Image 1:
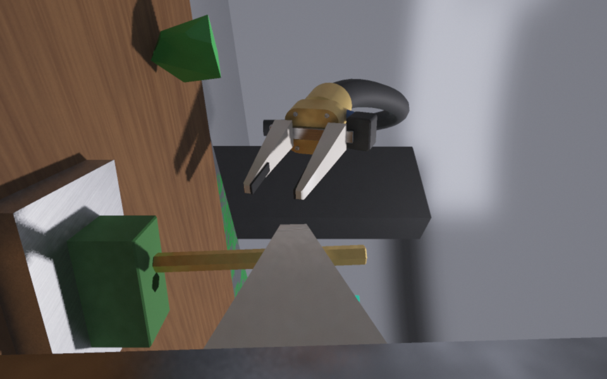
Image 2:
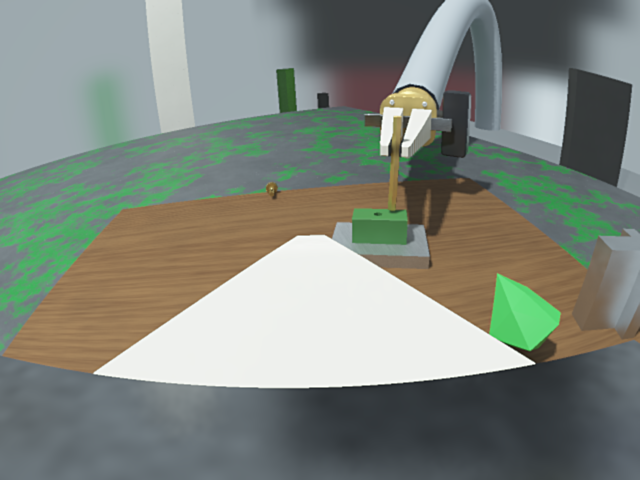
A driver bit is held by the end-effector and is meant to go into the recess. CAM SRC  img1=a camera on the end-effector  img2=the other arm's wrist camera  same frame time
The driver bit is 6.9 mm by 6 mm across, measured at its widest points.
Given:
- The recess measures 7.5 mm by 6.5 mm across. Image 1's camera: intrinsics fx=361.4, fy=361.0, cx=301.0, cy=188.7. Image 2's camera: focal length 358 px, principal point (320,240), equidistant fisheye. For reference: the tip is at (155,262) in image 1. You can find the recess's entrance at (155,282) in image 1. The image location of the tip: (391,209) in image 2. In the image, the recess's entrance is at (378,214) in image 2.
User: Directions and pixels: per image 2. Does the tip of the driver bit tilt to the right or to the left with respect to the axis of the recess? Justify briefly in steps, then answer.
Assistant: Tip at (391,209)
50 mm back along its center line: (395,147)
If it were straight, that would be at (392,147)
The difference has a component of 3.0 px to the right
At about 1.35 px/mm, that's 3.0 / 1.35 = 2.2 mm
Its back end leans asin(2.2 / 50) = 3° that way, so its tip points to the left
So: Left

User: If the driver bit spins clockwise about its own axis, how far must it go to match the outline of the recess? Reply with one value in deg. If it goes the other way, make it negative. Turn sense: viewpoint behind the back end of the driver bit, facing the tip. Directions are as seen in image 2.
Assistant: -8

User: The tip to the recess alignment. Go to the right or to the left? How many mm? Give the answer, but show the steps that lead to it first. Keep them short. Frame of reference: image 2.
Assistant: Tip at (391,209), recess at (378,214)
Gap along the axis ≈ 2.8 mm
Pushed straight in, it lands at (391,212)
Its miss has a component of 13.4 px to the right
Scale that way ≈ 1.27 px/mm
Offset = 13.4 / 1.27 = 10.6 mm
So: 10.6 mm left

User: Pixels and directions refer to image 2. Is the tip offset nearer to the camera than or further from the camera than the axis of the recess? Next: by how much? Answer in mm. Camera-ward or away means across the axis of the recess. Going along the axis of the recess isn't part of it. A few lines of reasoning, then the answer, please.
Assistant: Image 2: tip at (391,209), recess at (378,214)
Image 1: tip at (155,262), recess at (155,282)
Let g be the gap along the axis, d the offset away from image 2's camera, and s the offset to the right in image 2
s ≈ 10.6 mm
In image 2 it looks 4.0 mm out along the axis: 0.91 g + 0.4 d - 0.01 s = 4.0
In image 1 it looks -0.7 mm out along the axis: 0.93 g - 0.29 d - 0.2 s = -0.7
Solving: g = 2.8 mm, d = 4.0 mm
So: 4.0 mm further
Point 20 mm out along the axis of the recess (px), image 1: (209,282)
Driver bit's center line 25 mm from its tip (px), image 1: (226,259)
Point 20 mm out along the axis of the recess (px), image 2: (378,190)
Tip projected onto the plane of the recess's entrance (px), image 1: (147,262)
